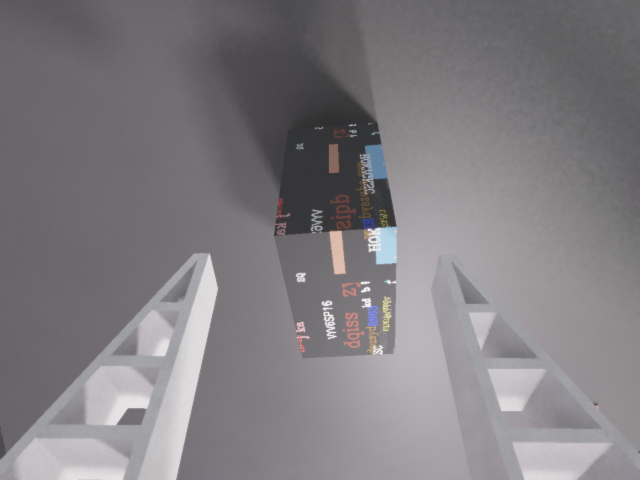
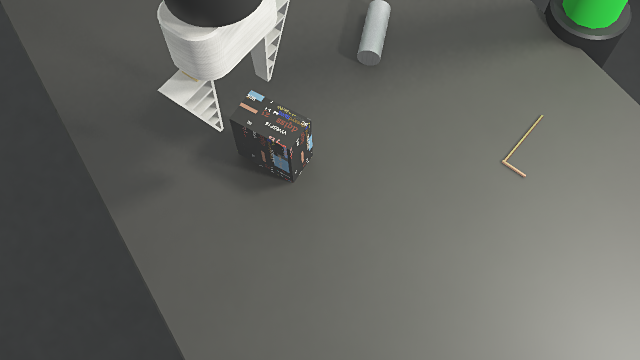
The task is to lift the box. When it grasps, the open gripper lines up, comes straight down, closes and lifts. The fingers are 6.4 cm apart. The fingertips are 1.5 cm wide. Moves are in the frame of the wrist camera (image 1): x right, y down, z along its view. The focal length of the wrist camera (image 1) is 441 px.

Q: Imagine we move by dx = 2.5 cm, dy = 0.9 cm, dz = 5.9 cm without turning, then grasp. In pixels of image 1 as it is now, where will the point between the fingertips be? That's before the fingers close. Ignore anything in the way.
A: (381, 283)

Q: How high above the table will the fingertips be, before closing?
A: 4.2 cm

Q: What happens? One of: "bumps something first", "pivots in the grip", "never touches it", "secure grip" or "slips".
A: bumps something first

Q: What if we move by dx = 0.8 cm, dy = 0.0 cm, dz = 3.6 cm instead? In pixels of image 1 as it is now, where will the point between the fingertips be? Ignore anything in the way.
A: (345, 265)

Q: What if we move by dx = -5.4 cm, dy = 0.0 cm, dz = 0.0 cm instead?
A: (137, 272)
